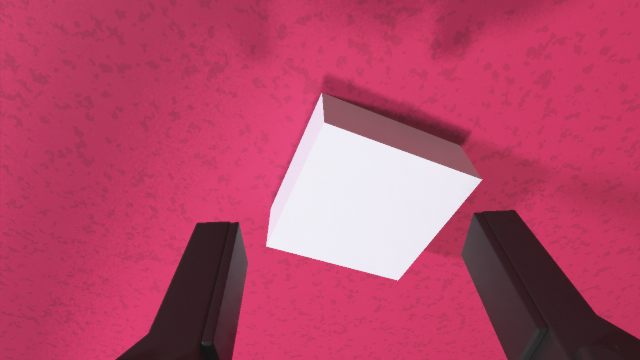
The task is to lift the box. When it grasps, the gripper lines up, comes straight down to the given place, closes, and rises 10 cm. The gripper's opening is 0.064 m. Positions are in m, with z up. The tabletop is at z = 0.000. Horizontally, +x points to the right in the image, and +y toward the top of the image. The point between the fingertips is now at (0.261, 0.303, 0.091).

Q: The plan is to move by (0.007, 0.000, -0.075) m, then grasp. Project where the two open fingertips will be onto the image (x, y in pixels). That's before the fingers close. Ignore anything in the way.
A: (283, 122) and (423, 116)

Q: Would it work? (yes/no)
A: no

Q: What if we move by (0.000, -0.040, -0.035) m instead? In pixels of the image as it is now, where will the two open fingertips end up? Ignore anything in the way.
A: (266, 248) and (416, 242)

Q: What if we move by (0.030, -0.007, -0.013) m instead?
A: (342, 226) and (535, 219)
